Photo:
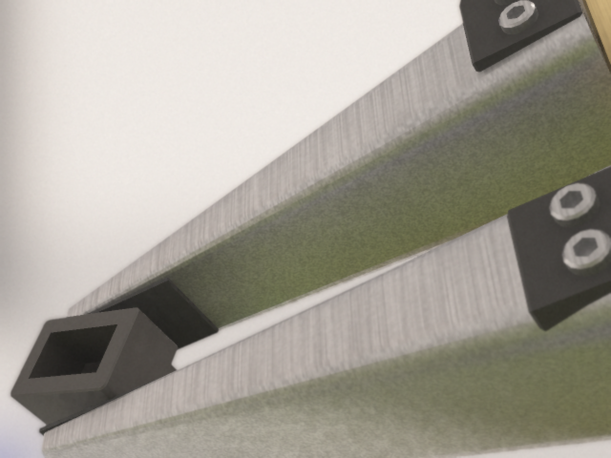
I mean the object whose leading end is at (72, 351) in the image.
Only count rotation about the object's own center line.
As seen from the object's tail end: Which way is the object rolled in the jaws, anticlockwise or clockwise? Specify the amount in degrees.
Anticlockwise, 19°

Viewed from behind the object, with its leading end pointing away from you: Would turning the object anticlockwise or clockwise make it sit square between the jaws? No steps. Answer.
Clockwise

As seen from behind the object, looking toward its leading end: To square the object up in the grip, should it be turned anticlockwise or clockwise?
Clockwise
